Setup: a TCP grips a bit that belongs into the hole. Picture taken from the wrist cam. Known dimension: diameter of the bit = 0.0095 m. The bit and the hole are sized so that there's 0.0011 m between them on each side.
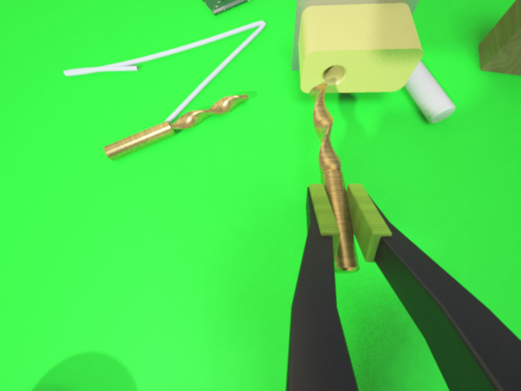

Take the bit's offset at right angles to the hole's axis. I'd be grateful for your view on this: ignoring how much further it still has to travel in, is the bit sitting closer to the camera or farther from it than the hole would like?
closer
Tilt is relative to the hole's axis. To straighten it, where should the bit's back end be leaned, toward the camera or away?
It should be leaned away from the camera.
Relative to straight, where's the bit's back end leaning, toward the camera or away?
It's leaning toward the camera.
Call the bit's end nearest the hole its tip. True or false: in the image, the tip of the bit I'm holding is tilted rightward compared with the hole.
False
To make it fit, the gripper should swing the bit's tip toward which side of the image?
Right
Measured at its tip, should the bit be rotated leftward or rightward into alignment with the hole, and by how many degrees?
Rightward, 3°
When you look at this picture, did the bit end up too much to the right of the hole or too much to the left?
left
